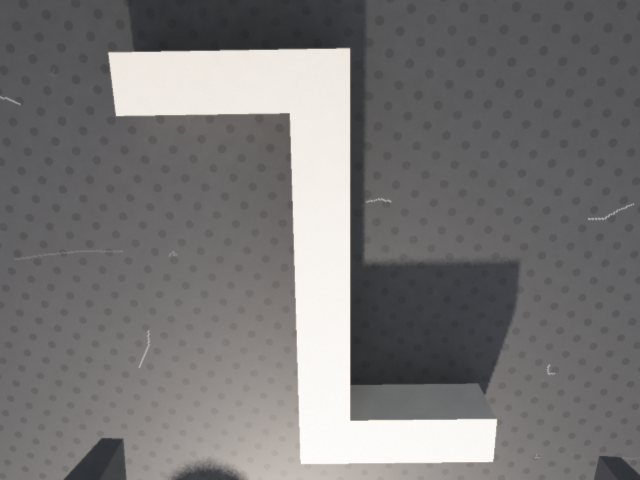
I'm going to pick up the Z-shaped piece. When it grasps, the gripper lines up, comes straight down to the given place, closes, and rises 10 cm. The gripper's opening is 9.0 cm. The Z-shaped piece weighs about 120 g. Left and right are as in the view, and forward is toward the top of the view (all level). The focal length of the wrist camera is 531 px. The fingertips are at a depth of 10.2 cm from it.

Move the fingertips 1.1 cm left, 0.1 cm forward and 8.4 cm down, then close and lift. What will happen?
The fingers miss it, and close on air.

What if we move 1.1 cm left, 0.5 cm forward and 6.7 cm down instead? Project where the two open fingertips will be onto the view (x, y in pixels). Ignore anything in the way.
(165, 300) and (456, 311)

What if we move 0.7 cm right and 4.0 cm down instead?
(206, 359) and (547, 372)

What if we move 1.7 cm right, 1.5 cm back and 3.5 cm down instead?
(245, 418) and (585, 430)
